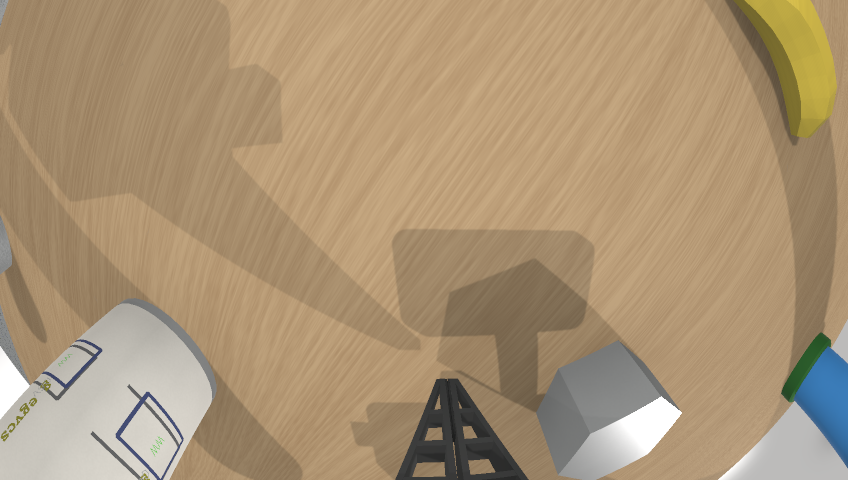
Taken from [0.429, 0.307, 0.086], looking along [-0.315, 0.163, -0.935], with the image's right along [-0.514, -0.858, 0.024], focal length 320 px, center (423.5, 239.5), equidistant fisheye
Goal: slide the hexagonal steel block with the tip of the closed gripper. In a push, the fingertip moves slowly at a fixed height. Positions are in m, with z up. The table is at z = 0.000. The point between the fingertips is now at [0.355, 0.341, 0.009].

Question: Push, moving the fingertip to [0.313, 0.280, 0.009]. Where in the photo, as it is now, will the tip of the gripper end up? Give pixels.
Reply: [625, 368]

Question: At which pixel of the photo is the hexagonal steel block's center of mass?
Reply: [607, 415]

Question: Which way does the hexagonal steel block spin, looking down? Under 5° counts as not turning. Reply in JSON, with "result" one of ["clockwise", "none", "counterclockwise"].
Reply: {"result": "clockwise"}
